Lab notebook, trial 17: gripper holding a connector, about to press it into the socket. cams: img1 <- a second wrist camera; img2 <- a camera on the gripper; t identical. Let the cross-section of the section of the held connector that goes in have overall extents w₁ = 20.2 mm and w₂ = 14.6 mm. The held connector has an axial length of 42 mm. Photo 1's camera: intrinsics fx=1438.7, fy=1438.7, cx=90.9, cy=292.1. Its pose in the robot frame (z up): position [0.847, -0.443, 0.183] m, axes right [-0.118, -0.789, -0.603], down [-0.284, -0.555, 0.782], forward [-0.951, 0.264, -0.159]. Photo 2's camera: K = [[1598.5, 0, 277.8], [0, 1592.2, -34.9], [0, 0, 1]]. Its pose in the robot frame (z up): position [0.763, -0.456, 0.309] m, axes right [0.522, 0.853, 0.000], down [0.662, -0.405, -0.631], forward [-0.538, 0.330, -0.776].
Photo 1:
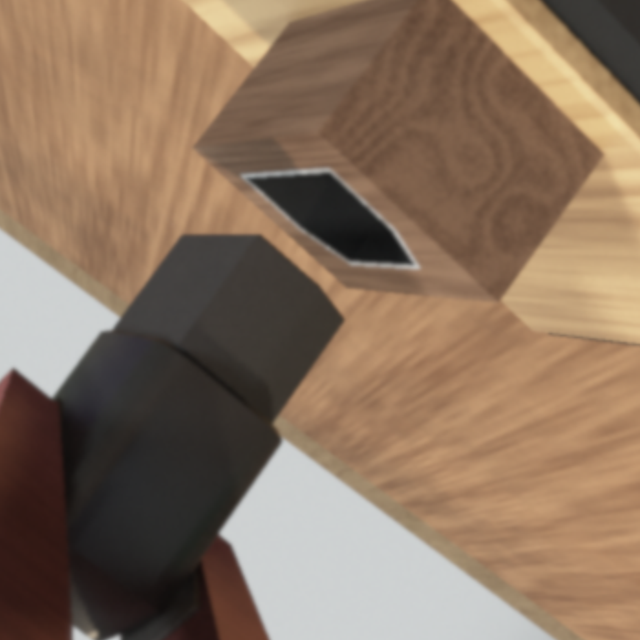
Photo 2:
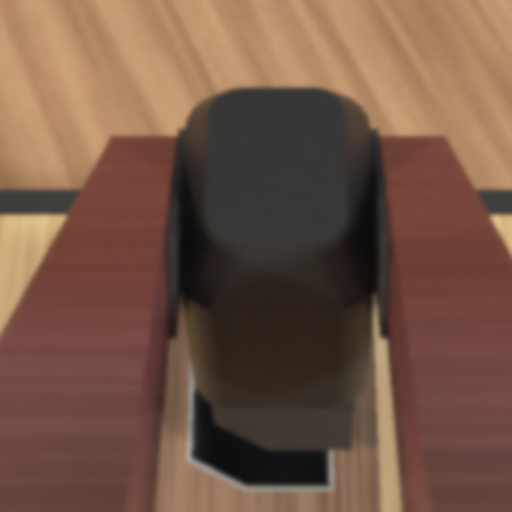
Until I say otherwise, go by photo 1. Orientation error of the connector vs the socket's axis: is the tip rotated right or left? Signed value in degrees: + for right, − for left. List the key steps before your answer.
Tip at [267, 274]
30 mm back along its center line: [104, 501]
If it were straight, that would be at [99, 498]
The difference has a component of 5.8 px right
At about 9.61 px/mm, that's 5.8 / 9.61 = 0.6 mm
Its back end leans asin(0.6 / 30) = 1° that way, so its tip points left
=> -1
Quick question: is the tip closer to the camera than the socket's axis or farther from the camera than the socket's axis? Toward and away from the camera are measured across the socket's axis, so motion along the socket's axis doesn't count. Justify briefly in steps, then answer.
Photo 1: tip at [267, 274], socket at [334, 219]
Photo 2: tip at [282, 361], socket at [260, 396]
Let g be the gap along the axis, d the offset away from photo 1's camera, and s the offset to the right in photo 1
s ≈ -2.2 mm
In photo 1 it looks 8.9 mm out along the axis: 0.96 g + 0.3 d = 8.9
In photo 2 it looks 3.6 mm out along the axis: 0.41 g + 0.86 d - 0.31 s = 3.6
Solving: g = 9.6 mm, d = -1.2 mm
=> Closer
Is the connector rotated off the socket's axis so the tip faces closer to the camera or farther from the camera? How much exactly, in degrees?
1 degree farther
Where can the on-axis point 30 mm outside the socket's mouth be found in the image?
[171, 437]
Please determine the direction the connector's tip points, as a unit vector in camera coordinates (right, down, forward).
[0.59, -0.79, 0.17]
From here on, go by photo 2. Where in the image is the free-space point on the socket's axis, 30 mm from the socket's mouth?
[258, 270]
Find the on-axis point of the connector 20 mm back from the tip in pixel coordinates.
[280, 277]
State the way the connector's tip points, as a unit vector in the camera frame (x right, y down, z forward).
[0.02, 0.62, 0.79]
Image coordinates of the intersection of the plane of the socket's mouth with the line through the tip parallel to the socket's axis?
[282, 399]
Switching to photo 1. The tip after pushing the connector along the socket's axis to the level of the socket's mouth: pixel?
[319, 205]
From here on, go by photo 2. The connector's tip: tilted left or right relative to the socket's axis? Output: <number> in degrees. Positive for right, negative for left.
1
